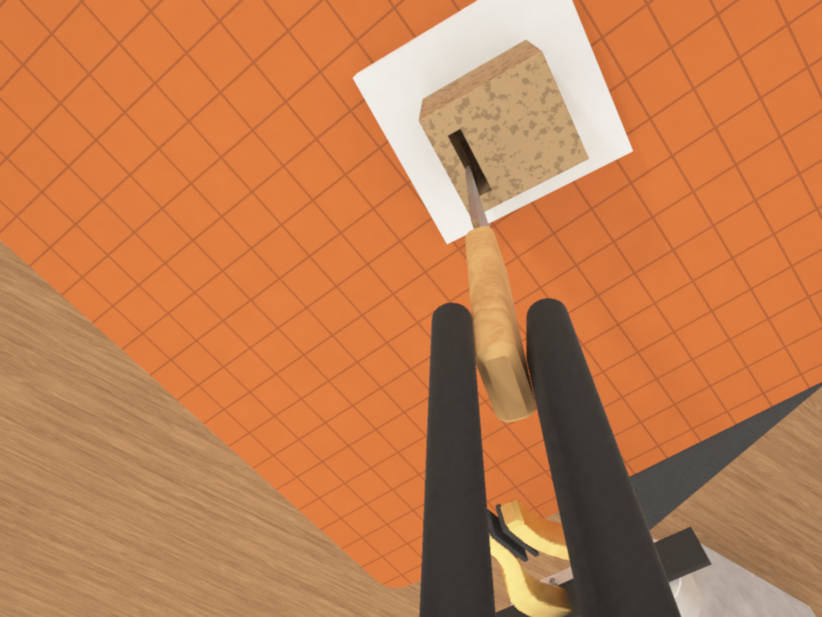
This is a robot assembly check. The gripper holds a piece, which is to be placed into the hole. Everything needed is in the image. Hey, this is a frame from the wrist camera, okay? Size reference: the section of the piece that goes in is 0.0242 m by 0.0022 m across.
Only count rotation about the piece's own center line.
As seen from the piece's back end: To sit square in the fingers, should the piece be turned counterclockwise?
no

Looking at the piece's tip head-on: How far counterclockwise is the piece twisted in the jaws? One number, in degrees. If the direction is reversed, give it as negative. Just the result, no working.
-16

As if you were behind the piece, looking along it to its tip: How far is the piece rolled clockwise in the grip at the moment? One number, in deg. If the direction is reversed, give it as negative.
-16
